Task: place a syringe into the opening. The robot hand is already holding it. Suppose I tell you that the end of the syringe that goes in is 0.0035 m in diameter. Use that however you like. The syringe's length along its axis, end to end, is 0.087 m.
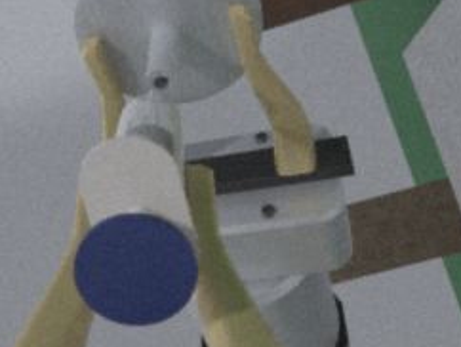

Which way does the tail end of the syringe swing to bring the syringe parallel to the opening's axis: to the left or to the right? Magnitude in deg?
0°

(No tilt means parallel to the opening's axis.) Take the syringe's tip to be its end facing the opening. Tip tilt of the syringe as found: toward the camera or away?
As found, the tip is tilted 22° away from the camera.

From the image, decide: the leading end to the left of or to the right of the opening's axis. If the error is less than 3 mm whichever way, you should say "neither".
neither

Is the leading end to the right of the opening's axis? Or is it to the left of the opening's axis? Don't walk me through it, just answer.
left

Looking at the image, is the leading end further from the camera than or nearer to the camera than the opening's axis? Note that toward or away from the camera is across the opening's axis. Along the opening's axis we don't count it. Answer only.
further

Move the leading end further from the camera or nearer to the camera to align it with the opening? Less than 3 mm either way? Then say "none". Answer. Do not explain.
none
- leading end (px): [154, 94]
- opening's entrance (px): [161, 83]
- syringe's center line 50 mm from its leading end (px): [146, 169]
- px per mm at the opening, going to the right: 3.7
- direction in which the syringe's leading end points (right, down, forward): [0.06, -0.32, 0.94]
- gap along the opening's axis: 3 mm
